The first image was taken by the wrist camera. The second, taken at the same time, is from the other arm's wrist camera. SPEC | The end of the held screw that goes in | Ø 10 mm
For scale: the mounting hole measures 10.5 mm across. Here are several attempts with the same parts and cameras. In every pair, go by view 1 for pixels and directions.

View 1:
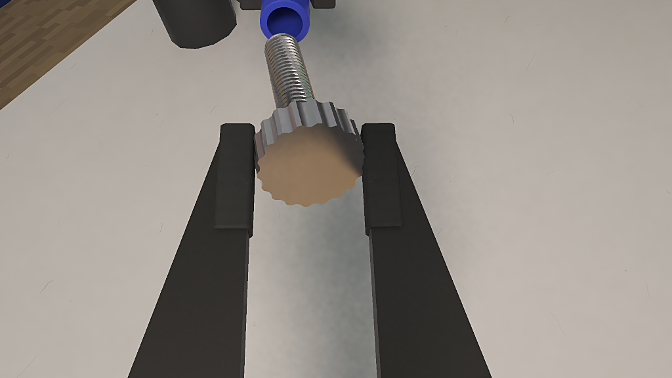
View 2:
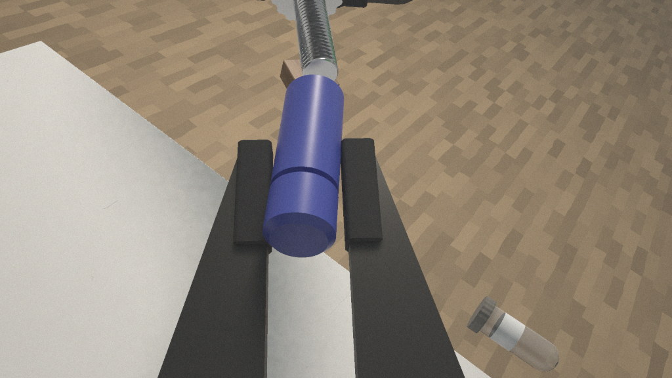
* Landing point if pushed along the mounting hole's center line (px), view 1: (282, 28)

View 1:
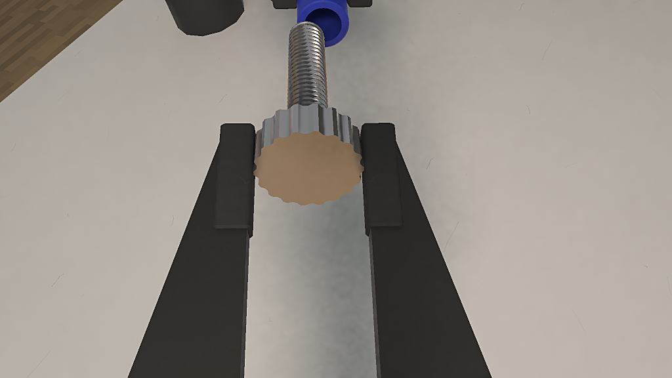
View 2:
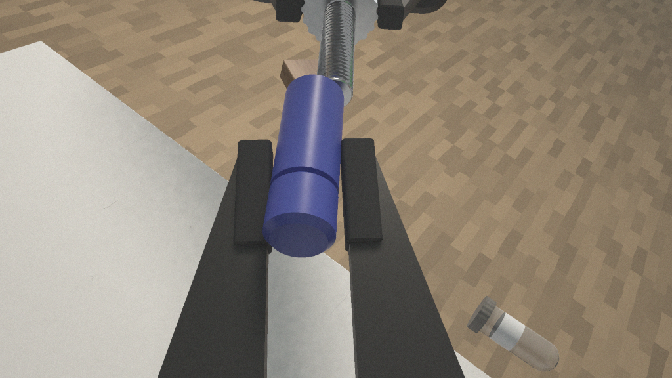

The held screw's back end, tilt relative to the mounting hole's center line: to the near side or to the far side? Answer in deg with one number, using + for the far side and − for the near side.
3
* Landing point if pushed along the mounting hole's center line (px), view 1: (306, 30)
